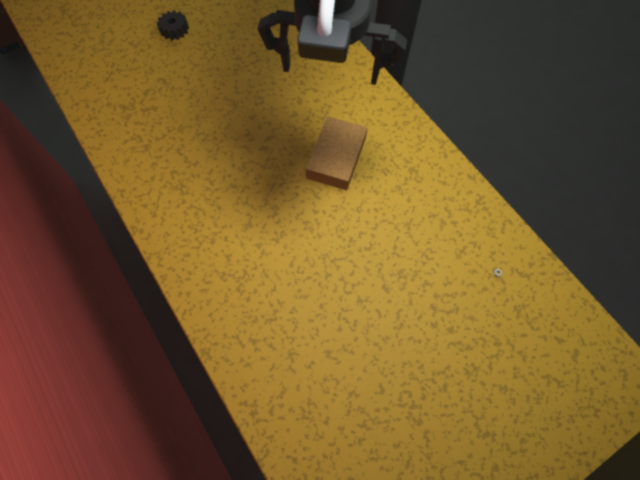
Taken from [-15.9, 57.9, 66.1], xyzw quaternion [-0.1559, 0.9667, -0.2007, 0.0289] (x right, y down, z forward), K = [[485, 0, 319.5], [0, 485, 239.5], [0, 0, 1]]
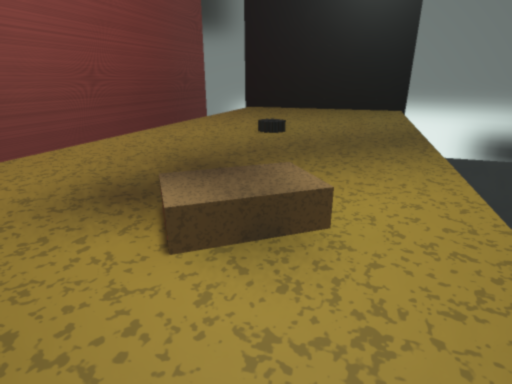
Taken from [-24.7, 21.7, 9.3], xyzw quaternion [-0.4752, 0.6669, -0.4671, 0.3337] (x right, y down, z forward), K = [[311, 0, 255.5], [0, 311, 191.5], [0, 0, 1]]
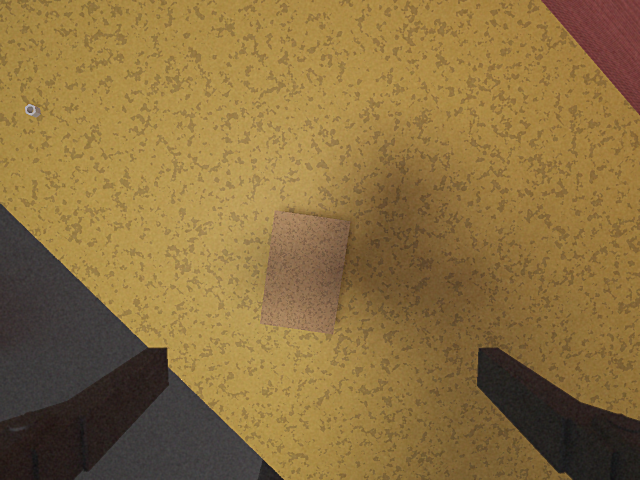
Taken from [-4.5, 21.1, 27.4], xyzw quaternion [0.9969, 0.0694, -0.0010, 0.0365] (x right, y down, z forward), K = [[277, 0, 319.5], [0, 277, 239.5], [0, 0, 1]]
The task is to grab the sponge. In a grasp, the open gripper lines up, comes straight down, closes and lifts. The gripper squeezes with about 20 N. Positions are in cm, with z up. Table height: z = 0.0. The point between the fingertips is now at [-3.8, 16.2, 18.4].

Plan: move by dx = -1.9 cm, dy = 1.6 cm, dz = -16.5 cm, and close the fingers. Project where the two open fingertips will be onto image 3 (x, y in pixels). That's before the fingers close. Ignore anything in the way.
[248, 253] and [360, 252]

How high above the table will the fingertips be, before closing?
1.9 cm

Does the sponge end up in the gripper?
Yes.
